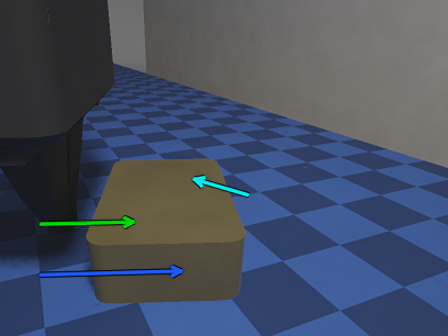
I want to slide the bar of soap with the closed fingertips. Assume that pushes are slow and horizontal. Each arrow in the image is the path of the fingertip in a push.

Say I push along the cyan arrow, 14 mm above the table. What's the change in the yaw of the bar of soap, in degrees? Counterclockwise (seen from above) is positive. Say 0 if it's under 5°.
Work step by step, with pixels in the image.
The push goes from (247, 194) to (194, 179).
In the image, it goes mostly left.
The center of mass is at (166, 216).
The push's line passes above the center of mass.
Pushing left, above the center of mass, turns it counterclockwise.
Answer: 19
